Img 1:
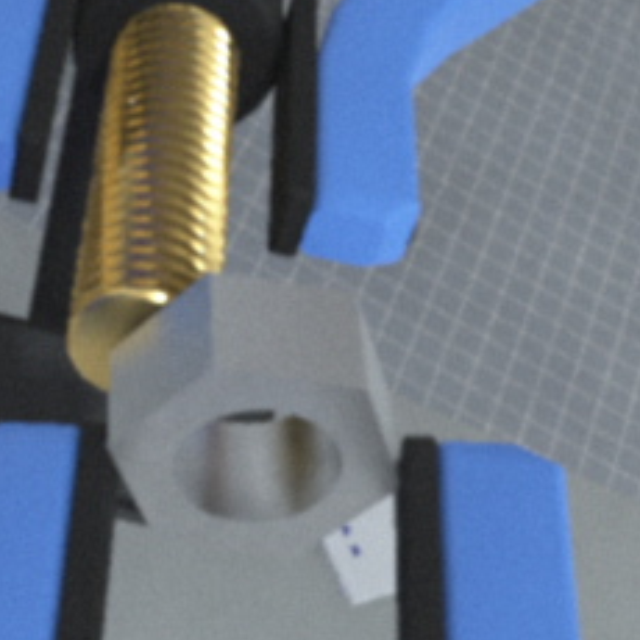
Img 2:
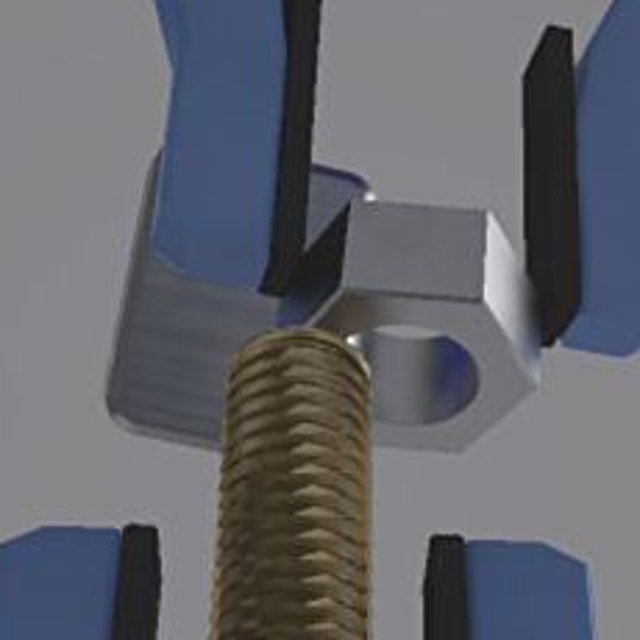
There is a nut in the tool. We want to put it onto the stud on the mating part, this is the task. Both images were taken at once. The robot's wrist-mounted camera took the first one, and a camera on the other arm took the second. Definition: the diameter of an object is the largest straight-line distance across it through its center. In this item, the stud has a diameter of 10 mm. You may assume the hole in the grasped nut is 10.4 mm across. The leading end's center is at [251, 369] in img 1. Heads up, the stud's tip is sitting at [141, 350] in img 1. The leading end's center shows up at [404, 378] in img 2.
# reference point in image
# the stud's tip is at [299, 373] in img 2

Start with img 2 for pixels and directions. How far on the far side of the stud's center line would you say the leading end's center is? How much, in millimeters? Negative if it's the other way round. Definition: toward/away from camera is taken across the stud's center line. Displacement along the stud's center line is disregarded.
+1.3
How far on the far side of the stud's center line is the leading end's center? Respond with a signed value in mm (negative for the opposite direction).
+1.3
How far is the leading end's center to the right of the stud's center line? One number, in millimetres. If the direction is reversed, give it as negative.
+7.1
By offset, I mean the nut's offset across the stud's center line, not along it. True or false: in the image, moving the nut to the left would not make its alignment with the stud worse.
True
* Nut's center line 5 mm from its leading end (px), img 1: [254, 426]
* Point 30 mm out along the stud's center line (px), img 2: [308, 86]
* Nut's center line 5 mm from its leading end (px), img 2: [408, 324]
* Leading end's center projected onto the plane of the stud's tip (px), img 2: [404, 387]
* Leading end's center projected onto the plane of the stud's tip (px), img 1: [252, 360]
